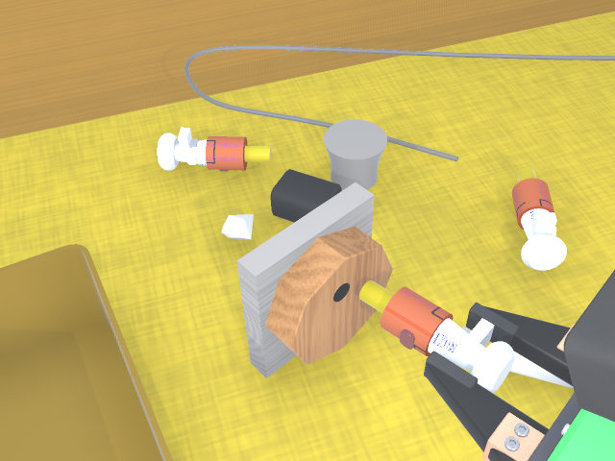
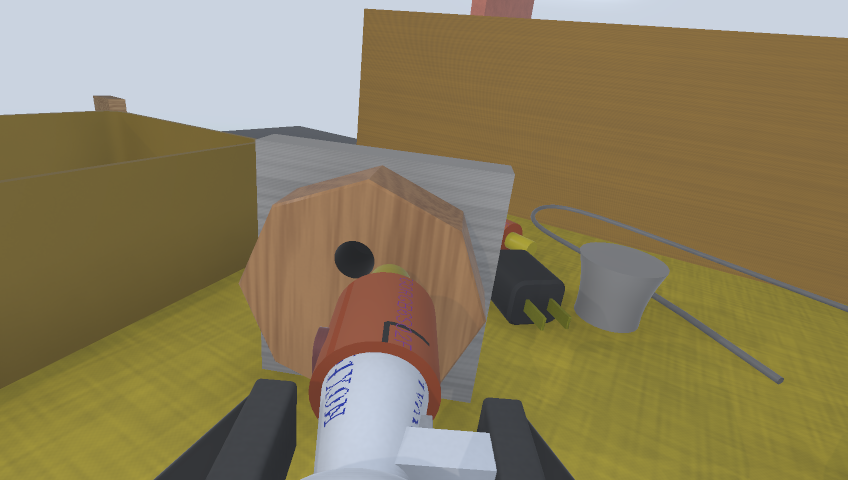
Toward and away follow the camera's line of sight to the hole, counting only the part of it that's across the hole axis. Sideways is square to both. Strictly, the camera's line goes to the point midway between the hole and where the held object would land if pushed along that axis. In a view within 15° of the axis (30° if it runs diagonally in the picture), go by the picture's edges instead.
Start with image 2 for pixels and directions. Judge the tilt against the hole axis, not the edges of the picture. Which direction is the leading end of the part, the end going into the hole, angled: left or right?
left
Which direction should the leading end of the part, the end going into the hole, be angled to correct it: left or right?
right
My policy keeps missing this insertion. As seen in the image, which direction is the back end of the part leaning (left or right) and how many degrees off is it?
Right, 6 degrees
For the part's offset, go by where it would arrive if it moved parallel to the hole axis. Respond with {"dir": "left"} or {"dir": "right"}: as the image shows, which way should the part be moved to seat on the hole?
{"dir": "left"}
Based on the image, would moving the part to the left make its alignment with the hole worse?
No
